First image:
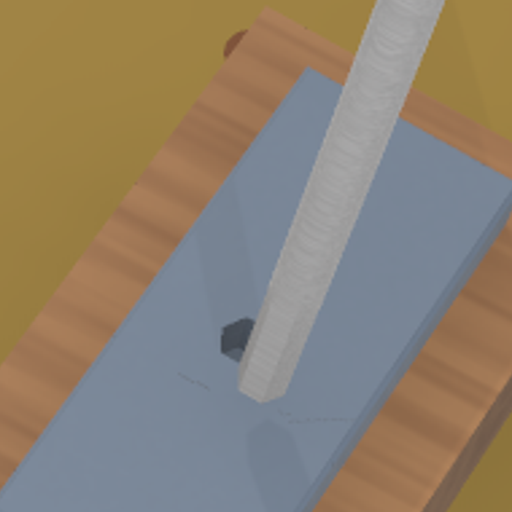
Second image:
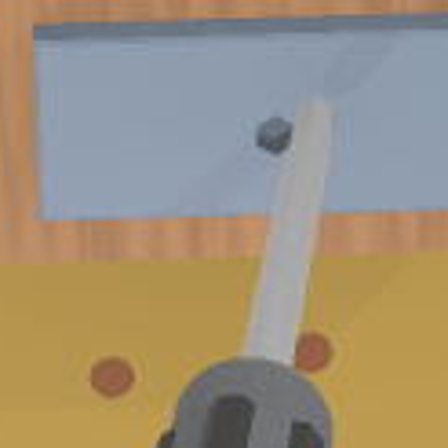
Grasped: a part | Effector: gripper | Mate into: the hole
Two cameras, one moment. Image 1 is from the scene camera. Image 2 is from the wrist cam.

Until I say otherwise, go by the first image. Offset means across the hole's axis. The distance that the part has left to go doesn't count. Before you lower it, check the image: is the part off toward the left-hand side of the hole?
No
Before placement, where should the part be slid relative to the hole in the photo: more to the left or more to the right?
It should be slid more to the left.
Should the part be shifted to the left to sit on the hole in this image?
Yes
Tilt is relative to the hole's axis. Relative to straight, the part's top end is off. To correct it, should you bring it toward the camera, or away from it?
toward
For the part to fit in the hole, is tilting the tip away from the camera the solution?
Yes
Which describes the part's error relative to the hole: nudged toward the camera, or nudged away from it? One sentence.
It's nudged toward the camera.
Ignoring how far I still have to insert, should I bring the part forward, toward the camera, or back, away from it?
I should bring it back.
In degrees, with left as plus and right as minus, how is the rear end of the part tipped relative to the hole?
-3°
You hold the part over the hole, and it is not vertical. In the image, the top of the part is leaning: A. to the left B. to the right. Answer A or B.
B
